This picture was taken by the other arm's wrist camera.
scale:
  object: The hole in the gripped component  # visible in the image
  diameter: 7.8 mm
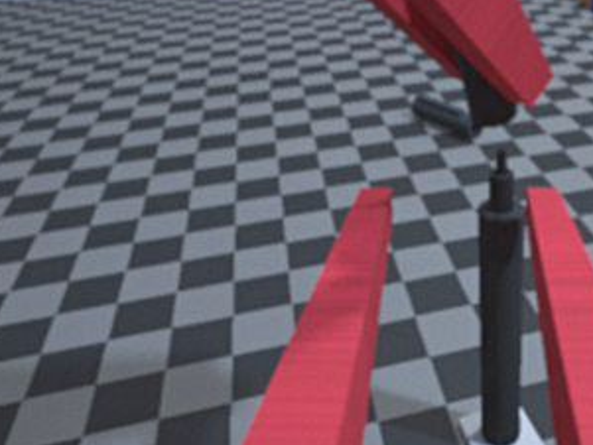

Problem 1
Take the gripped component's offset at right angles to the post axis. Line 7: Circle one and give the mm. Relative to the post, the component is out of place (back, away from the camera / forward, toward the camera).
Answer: Forward, toward the camera, 8.8 mm
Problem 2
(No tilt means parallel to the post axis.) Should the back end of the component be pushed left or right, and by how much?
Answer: Right, 9°
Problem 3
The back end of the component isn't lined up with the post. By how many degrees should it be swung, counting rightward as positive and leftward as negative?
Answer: +9°
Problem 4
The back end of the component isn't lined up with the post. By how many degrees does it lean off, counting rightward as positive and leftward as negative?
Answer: -9°
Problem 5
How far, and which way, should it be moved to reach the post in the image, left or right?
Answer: 1.7 mm right
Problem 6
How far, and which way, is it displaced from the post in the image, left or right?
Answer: 1.7 mm left
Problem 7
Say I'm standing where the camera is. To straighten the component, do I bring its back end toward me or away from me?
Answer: Away
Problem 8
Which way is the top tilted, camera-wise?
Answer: Toward the camera.
